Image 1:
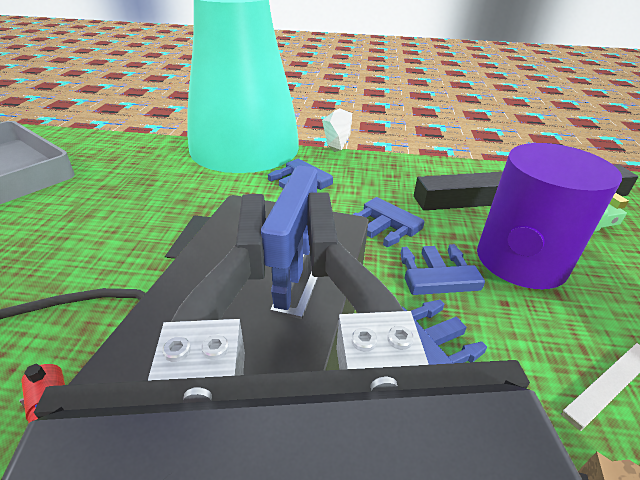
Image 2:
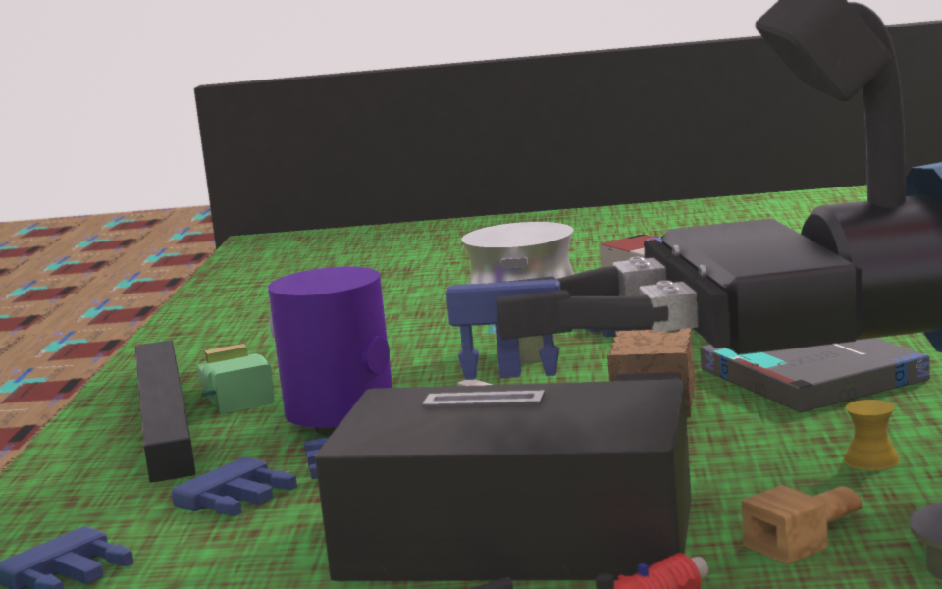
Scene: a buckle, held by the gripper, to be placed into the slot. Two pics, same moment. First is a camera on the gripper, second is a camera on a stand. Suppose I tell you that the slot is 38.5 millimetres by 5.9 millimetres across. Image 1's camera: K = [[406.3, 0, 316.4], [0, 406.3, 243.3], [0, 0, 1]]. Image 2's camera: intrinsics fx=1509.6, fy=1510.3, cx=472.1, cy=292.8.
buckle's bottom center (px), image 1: [293, 276]
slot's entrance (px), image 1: [303, 273]
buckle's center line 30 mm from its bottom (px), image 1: [292, 208]
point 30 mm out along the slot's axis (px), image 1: [303, 211]
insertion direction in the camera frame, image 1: [-0.02, 0.79, 0.61]
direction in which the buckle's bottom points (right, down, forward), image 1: [-0.02, 0.79, 0.61]
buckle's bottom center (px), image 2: [510, 375]
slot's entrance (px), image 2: [483, 397]
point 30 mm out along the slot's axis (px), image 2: [476, 320]
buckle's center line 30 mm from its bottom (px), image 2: [503, 298]
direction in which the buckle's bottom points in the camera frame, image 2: [0.09, 0.96, 0.25]
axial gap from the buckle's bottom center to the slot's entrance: 8.3 mm
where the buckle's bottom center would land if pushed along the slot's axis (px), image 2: [512, 396]
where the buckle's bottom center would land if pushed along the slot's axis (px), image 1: [293, 292]

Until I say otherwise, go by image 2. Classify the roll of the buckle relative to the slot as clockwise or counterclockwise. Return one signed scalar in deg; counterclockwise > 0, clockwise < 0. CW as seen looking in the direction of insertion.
3

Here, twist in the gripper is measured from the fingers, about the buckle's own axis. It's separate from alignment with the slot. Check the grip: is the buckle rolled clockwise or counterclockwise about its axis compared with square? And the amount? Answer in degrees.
clockwise, 17°

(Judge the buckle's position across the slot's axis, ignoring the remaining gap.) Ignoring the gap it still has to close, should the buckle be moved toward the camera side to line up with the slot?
No

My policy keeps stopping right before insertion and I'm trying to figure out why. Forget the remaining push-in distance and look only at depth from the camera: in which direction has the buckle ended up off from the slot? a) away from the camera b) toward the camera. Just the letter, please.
b
